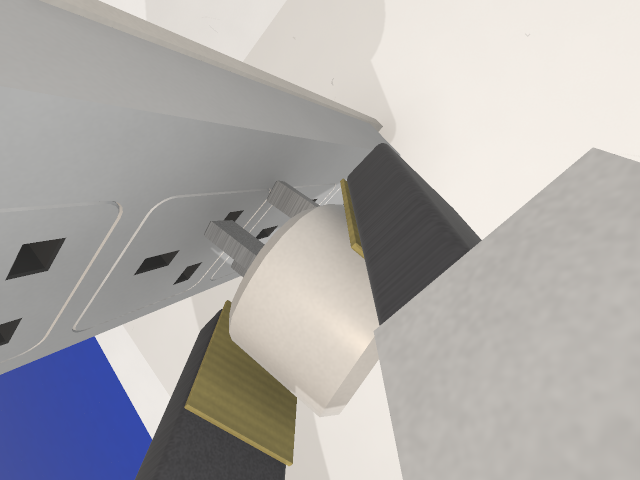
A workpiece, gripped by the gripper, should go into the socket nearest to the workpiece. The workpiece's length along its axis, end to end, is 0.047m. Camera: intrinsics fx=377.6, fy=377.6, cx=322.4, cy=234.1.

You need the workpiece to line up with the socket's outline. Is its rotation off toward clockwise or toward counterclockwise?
It's off toward clockwise.
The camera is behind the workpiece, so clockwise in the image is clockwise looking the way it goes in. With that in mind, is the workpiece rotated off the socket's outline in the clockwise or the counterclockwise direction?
It's rotated off in the clockwise direction.
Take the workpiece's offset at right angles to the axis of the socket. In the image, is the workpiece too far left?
No
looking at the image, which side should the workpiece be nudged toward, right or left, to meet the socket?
left
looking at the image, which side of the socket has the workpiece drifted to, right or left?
right
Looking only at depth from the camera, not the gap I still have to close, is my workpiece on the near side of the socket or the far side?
It's on the near side.
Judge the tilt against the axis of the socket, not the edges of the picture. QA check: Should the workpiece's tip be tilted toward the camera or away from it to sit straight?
The tip should be tilted 9.6° toward the camera.
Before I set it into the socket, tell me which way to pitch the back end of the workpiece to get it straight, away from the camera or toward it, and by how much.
Away from the camera by 9.6°
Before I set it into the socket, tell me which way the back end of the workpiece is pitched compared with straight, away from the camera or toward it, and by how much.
Toward the camera by 9.6°
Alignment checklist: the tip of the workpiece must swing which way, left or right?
right
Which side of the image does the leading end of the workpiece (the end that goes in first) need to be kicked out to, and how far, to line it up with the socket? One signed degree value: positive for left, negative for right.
-10.8°
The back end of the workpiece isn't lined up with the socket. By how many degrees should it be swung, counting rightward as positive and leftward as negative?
-10.8°
